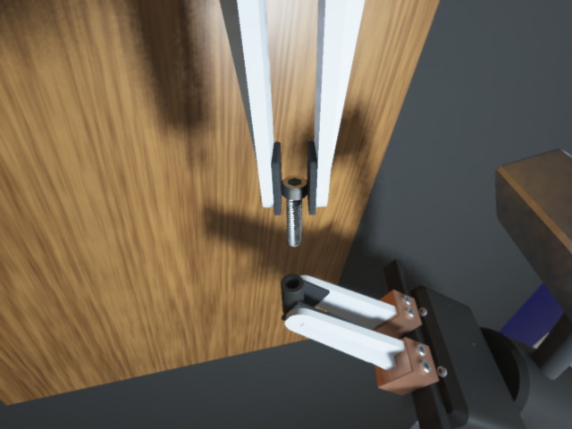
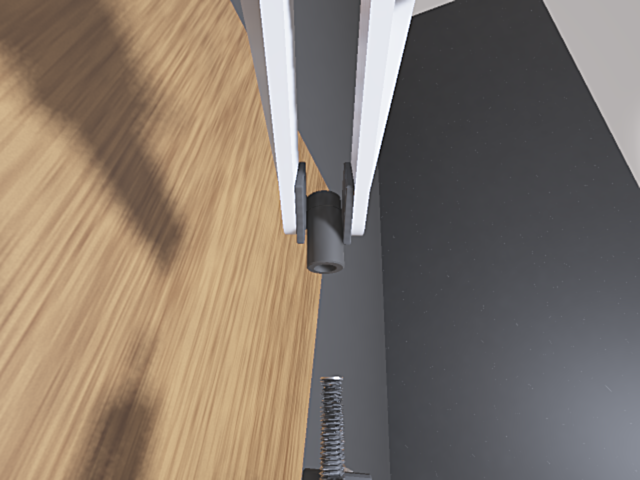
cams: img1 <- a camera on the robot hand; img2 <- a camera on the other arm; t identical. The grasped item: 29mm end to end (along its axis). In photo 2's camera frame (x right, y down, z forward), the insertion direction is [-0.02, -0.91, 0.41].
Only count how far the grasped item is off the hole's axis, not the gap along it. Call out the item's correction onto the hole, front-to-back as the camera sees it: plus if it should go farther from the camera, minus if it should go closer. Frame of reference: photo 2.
+1.1 mm
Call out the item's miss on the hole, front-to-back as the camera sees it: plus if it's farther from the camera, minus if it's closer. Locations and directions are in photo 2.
-1.1 mm
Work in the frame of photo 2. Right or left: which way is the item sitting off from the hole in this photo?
right
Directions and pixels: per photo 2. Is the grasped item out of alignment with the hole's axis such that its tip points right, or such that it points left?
right
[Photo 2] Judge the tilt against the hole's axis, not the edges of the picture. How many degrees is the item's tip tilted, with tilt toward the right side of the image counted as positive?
2°
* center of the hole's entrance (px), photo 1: (292, 282)
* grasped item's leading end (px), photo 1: (293, 241)
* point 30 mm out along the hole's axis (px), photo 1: (291, 239)
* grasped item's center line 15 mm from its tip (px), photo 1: (294, 213)
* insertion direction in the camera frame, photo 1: [0.03, 0.75, 0.66]
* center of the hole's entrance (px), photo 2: (325, 268)
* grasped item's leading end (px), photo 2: (331, 377)
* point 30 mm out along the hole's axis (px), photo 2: (328, 378)
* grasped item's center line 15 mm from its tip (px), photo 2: (332, 446)
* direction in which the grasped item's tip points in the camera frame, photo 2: [0.01, -0.90, 0.43]
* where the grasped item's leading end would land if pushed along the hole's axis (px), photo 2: (328, 267)
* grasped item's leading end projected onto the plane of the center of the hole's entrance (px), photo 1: (294, 284)
